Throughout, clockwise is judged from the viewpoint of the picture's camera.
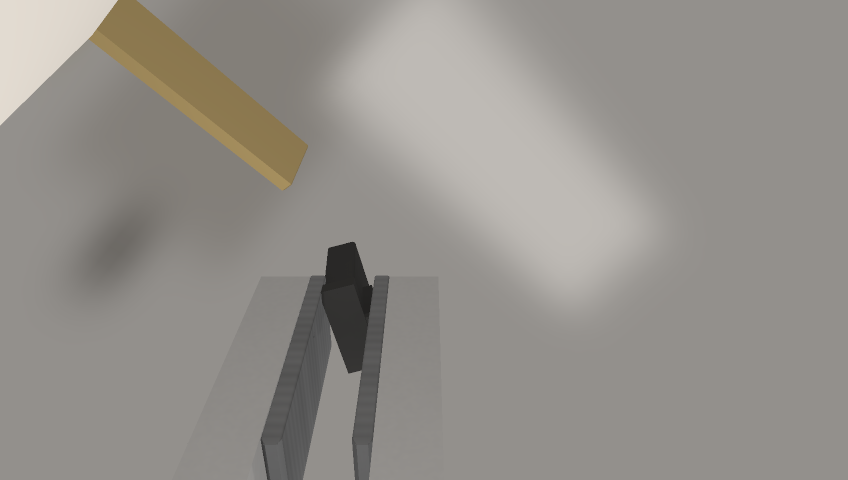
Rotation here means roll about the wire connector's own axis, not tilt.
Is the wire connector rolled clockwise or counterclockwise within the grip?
counterclockwise
